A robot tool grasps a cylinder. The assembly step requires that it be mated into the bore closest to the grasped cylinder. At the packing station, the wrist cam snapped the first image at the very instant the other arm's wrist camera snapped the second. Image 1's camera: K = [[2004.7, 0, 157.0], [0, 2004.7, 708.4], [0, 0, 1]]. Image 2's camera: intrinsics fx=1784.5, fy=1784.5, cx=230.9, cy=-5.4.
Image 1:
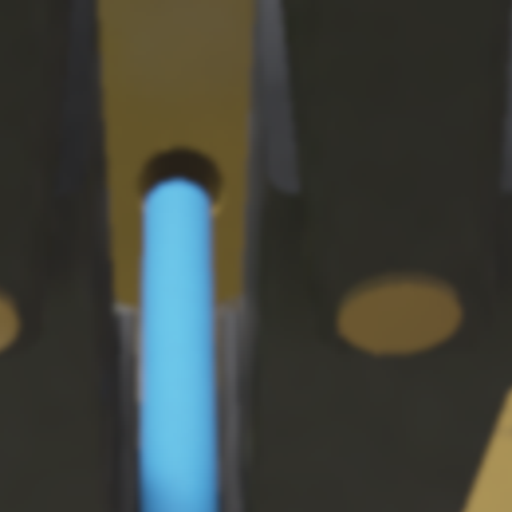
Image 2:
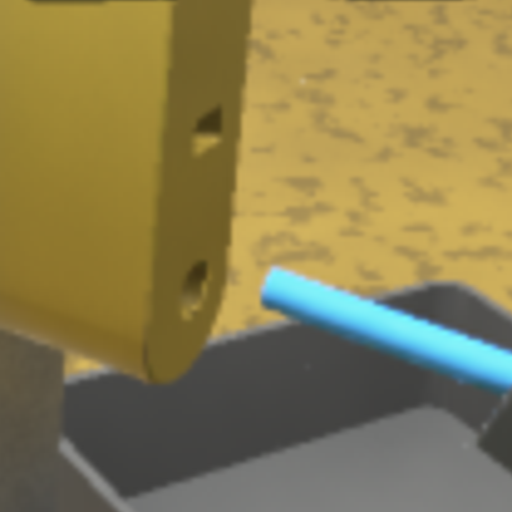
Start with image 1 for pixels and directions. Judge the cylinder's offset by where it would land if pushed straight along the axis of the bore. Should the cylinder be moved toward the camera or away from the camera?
away from the camera

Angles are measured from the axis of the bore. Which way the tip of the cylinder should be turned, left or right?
It should be turned to the right.

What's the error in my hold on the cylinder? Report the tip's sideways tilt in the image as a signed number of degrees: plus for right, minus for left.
-2°

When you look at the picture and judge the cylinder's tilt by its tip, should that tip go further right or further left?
The tip should go further right.

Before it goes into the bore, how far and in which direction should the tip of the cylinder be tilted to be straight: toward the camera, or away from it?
3° away from the camera

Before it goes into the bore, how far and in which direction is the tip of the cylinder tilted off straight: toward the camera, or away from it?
3° toward the camera

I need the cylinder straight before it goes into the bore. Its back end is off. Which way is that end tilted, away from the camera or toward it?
Away from the camera.
